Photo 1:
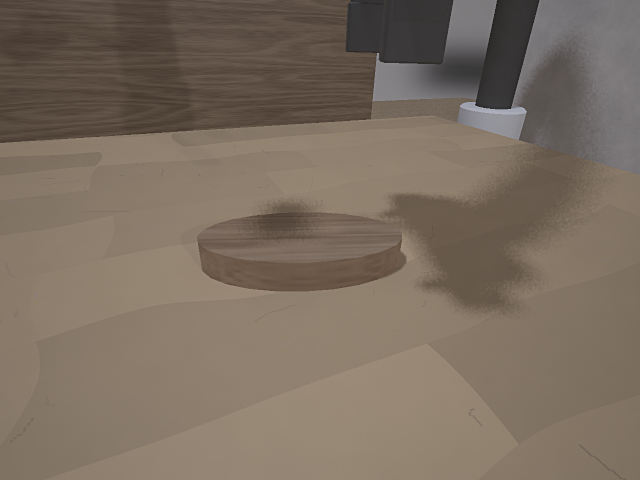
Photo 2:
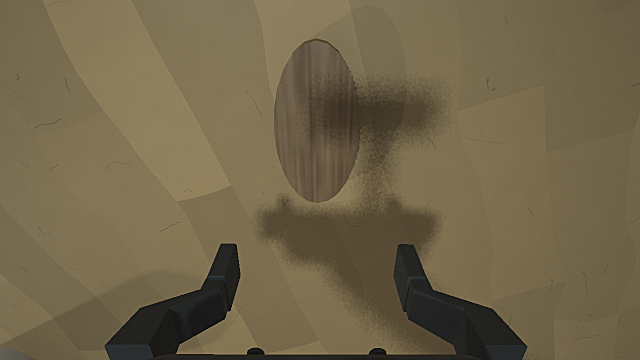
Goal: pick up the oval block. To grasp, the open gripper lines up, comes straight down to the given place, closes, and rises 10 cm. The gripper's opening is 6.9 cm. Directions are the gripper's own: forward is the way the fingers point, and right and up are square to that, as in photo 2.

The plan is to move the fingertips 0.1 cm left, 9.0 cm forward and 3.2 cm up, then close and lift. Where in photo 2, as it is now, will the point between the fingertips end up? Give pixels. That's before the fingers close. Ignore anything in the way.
(316, 127)

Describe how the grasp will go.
It's held firmly, and lifts cleanly.
